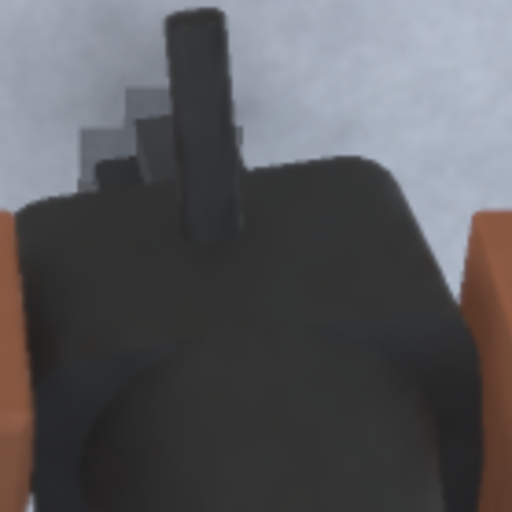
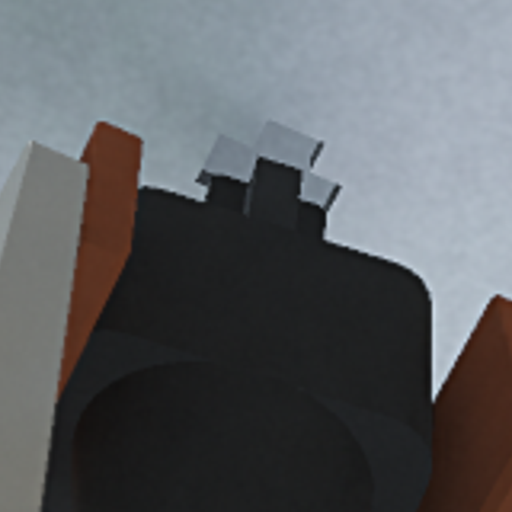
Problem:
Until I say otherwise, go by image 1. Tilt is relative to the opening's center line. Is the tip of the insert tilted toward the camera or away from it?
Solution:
toward

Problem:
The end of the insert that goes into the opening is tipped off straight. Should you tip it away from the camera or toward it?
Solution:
away

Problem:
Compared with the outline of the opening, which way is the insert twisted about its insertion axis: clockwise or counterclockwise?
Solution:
It's twisted counterclockwise.

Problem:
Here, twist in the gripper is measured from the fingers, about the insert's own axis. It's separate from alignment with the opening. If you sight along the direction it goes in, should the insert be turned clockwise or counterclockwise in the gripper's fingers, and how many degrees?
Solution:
Clockwise, 8 degrees

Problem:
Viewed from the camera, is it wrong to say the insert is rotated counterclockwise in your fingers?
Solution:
No

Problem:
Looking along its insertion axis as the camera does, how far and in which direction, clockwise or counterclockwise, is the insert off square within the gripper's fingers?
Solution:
It's 8° counterclockwise off square in the fingers.
